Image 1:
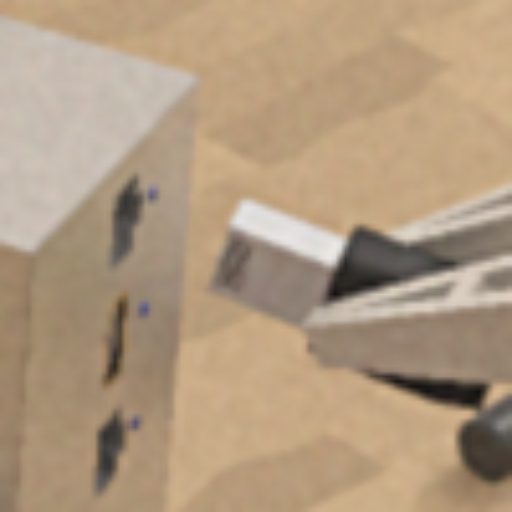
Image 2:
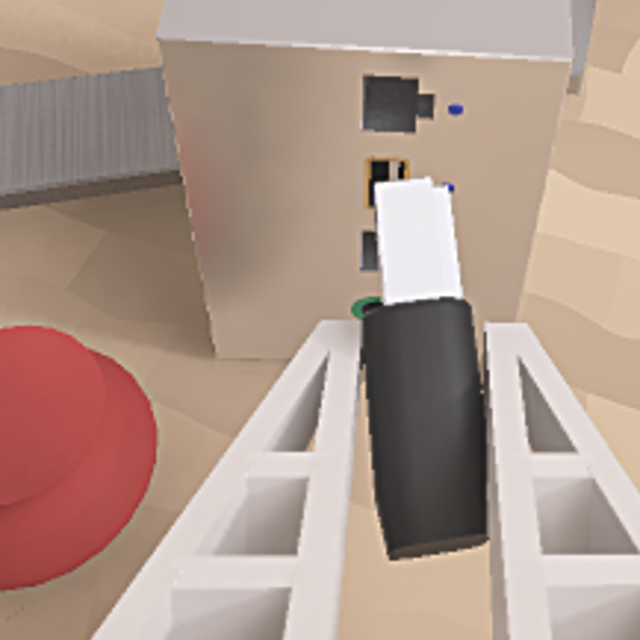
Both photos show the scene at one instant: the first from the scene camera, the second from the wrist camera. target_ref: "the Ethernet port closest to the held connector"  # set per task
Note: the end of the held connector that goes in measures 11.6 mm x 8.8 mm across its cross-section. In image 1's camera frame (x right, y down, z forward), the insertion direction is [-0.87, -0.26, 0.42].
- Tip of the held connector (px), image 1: (225, 244)
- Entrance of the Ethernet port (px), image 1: (123, 223)
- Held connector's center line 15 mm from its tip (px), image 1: (330, 287)
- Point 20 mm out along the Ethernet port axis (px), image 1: (260, 267)
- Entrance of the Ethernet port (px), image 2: (389, 105)
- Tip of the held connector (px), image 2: (401, 197)
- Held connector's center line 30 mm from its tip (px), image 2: (429, 456)
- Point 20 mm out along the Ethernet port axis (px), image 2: (378, 241)
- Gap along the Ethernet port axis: 13.8 mm
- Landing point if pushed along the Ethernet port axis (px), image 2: (408, 105)
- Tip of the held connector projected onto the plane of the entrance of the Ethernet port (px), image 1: (131, 215)
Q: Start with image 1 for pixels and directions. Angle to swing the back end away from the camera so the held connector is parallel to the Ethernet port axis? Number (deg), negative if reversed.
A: -14
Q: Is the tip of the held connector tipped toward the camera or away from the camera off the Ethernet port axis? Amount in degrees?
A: Toward, 14 degrees
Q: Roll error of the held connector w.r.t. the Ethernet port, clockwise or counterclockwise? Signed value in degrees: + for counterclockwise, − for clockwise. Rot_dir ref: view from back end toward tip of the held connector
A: 1
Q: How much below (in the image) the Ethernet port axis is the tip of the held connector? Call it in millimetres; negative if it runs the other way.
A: -1.4
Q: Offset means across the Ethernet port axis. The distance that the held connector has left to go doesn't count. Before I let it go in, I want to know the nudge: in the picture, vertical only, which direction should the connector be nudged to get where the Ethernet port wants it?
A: Down
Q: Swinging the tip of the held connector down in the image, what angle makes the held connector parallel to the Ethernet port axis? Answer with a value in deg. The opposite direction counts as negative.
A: 4
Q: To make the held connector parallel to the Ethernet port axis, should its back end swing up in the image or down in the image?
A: Up
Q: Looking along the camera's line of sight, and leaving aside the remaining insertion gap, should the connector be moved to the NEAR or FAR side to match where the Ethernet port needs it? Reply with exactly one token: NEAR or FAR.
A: NEAR
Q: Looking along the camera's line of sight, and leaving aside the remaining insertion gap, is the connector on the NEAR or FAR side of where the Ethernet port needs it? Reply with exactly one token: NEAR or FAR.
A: FAR
